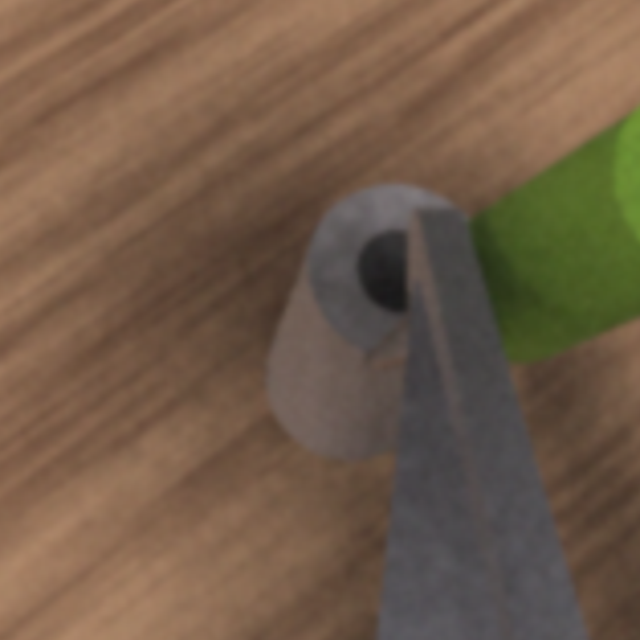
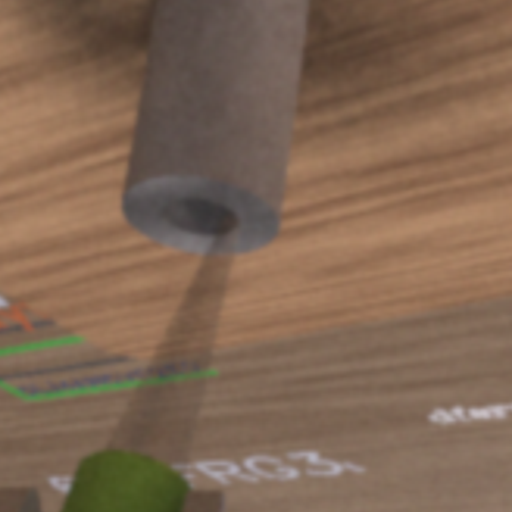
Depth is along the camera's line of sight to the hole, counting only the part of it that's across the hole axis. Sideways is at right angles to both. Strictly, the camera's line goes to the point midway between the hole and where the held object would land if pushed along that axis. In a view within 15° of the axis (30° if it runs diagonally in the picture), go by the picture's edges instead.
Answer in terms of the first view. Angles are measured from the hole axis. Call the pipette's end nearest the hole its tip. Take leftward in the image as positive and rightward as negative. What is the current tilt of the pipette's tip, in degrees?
12°

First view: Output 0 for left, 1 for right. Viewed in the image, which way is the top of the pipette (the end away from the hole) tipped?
1

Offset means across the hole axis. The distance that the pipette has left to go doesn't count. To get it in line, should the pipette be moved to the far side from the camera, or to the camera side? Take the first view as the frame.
To the far side from the camera, 14.3 mm.

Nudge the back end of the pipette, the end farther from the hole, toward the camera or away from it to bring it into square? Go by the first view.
Away from it
